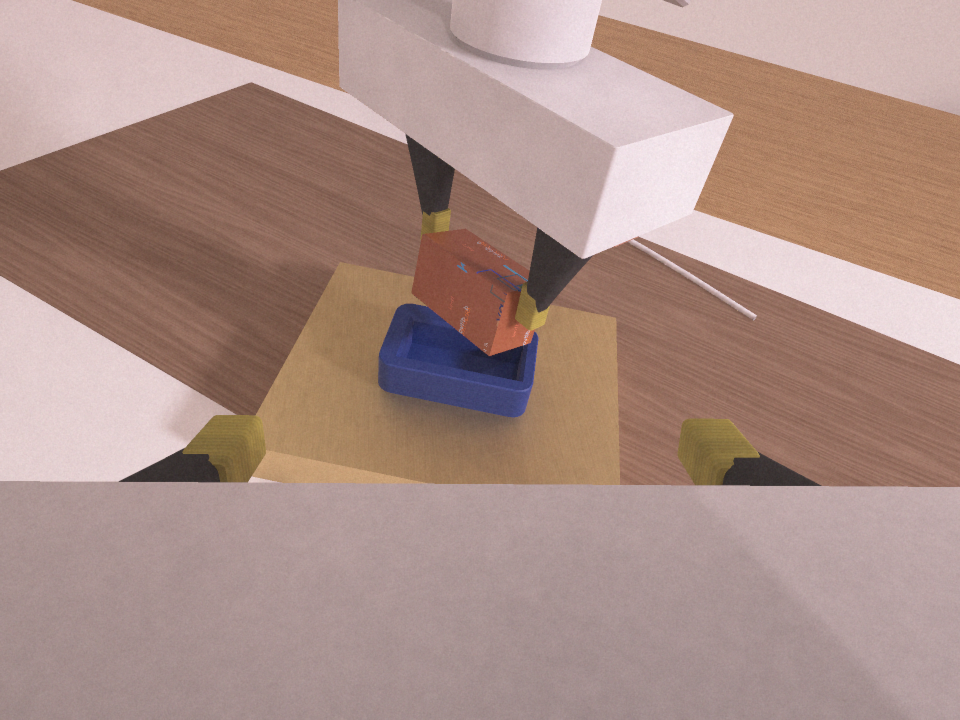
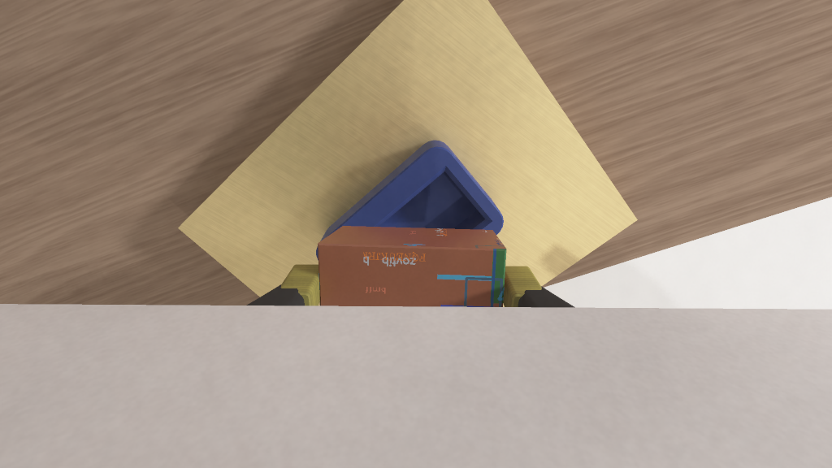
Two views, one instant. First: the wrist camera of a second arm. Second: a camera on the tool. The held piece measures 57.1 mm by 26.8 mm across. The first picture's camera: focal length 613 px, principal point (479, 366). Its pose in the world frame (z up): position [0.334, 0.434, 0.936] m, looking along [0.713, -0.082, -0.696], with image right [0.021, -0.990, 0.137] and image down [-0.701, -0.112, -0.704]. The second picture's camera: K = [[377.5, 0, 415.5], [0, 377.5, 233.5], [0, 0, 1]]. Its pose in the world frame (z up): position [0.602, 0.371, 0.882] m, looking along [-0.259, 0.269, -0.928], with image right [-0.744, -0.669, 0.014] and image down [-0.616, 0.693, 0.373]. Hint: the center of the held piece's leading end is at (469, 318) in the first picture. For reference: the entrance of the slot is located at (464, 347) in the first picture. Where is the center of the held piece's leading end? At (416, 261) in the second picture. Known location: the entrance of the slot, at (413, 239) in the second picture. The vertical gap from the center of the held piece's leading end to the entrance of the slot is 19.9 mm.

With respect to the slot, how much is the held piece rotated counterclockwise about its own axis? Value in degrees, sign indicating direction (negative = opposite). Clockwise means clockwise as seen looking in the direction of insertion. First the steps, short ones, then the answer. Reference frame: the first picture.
Across its leading end, its midline runs from (433, 290) to (509, 349)
Matched to the slot, that would run from (411, 303) to (526, 333)
So it's rolled about 42° clockwise
Final answer: -42
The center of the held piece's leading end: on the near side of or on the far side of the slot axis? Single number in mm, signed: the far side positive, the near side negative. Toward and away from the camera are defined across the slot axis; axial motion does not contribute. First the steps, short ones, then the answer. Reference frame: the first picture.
The first picture: leading end at (469, 318), slot at (464, 347)
The second picture: leading end at (416, 261), slot at (413, 239)
Let g be the gap along the axis, d the offset away from the first picture's camera, and s the offset to the right in the first picture
s ≈ -0.1 mm
In the first picture it looks 13.7 mm out along the axis: 0.74 g + 0.68 d = 13.7
In the second picture it looks 8.6 mm out along the axis: 0.39 g - 0.68 d - 0.63 s = 8.6
Solving: g = 19.7 mm, d = -1.3 mm
Final answer: -1.3
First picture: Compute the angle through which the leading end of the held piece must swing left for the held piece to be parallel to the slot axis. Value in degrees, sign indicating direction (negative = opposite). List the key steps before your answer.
Leading end at (469, 318)
30 mm back along its center line: (483, 261)
If it were straight, that would be at (477, 266)
The difference has a component of 5.0 px right
At about 2.26 px/mm, that's 5.0 / 2.26 = 2.2 mm
Its tail end leans asin(2.2 / 30) = 4° that way, so its leading end points left
Final answer: -4
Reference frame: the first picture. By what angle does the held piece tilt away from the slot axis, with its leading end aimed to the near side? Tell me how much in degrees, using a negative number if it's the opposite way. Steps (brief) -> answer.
If it were straight, the held piece would be seen about 50° from end-on
It's seen about 61° from end-on
Its tail end leans 61 - 50 = 11° to the far side, so its leading end points to the near side
Final answer: 11
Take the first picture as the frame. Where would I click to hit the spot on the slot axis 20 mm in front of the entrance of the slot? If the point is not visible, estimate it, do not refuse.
(469, 316)
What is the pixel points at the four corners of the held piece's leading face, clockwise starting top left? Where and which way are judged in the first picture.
(412, 294), (452, 286), (528, 343), (489, 356)
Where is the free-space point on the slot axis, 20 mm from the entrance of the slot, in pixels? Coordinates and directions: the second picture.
(414, 259)
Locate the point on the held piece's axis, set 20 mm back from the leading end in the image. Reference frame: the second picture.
(412, 277)
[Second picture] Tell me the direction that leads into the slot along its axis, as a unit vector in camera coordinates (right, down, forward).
[-0.01, -0.37, 0.93]
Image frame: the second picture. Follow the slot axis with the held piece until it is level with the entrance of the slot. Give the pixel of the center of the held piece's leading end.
(415, 241)
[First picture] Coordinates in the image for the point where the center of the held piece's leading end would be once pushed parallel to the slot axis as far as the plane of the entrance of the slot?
(464, 348)
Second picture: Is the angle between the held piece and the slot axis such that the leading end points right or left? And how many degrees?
4° right
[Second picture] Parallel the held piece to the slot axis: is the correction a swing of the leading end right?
no
